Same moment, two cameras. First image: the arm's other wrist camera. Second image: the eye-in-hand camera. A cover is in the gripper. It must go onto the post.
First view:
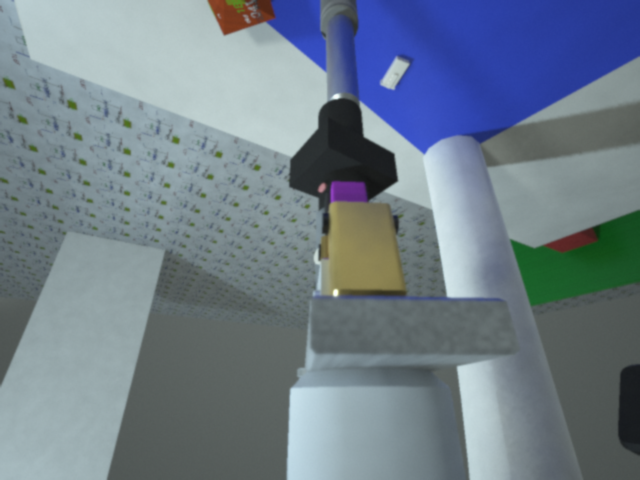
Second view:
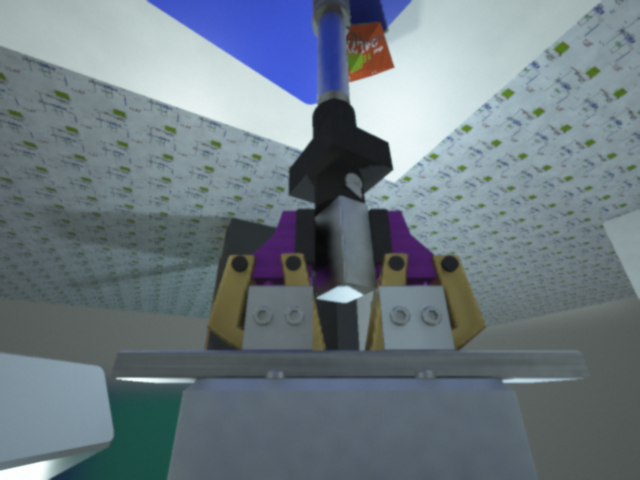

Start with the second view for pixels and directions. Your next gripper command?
Shift the cover 1.6 mm towards the camera. Then push it straight on.
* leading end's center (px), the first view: (340, 116)
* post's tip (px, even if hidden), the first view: (343, 110)
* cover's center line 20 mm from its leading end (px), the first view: (341, 155)
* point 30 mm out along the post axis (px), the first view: (346, 169)
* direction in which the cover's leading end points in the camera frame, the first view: [0.00, -0.90, 0.43]
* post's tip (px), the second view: (333, 108)
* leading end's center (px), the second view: (333, 117)
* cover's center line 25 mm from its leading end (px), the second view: (337, 166)
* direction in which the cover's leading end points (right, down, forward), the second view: [-0.03, -0.89, 0.46]
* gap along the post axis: 3.1 mm
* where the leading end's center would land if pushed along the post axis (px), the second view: (333, 111)
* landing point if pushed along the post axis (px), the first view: (339, 110)
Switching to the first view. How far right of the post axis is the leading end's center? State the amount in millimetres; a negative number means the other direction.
-1.5
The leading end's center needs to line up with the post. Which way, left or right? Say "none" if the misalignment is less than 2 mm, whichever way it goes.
none
